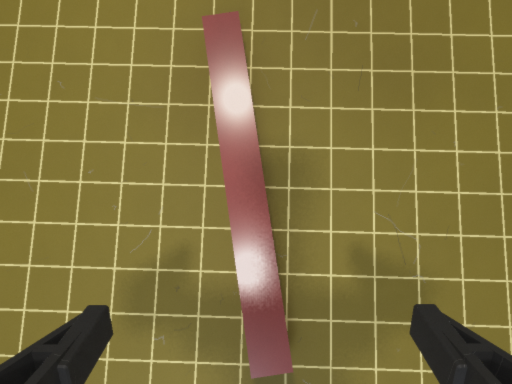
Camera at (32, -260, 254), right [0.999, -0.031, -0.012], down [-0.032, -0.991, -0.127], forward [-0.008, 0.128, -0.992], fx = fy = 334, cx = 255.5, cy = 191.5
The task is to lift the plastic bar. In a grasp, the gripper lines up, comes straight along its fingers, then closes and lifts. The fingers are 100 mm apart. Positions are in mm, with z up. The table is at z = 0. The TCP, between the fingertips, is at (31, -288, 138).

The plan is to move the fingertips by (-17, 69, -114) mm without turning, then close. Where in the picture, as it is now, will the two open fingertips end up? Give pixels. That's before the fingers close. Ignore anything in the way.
(162, 176) and (304, 175)

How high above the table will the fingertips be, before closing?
24 mm

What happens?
It's held firmly, and lifts cleanly.

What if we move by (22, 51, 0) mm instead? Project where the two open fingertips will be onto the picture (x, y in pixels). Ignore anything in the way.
(176, 168) and (460, 166)

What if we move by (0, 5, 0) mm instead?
(112, 304) and (409, 303)

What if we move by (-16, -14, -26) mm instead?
(99, 340) and (346, 340)

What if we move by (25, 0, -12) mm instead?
(193, 309) and (465, 309)

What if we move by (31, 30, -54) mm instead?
(221, 229) and (419, 228)
